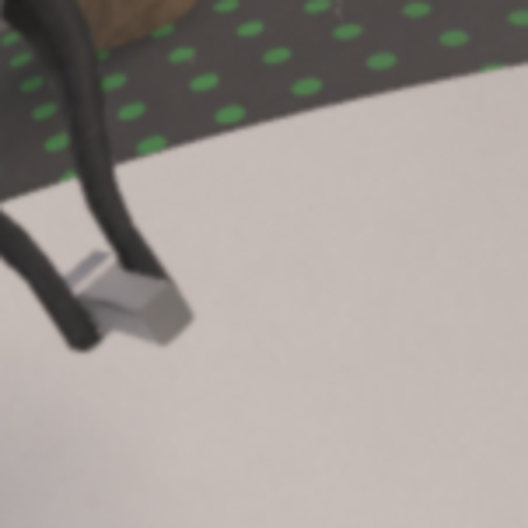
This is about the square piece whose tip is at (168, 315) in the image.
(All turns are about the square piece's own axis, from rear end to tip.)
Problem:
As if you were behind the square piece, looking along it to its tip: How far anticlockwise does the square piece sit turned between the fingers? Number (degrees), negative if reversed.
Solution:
-15
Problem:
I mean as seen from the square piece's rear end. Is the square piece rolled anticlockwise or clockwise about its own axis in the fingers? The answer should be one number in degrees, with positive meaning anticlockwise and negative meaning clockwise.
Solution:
-15
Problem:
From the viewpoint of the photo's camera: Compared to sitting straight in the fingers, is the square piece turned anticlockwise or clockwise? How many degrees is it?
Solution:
Anticlockwise, 15°
